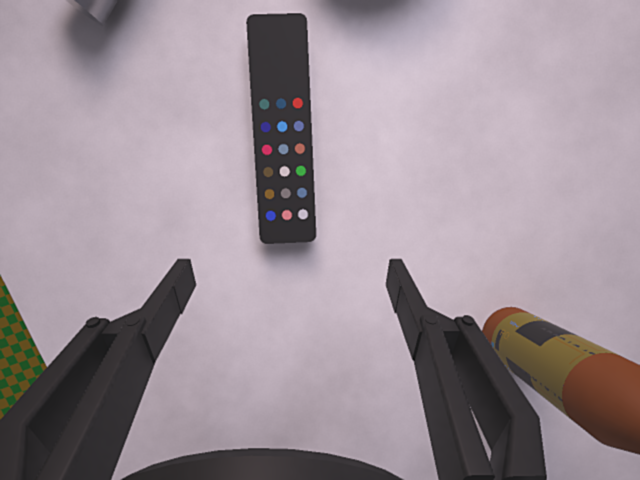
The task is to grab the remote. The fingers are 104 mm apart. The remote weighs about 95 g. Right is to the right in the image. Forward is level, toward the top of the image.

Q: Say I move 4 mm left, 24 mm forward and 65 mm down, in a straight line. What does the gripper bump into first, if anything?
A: Nothing

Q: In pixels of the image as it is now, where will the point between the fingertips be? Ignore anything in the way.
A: [291, 222]
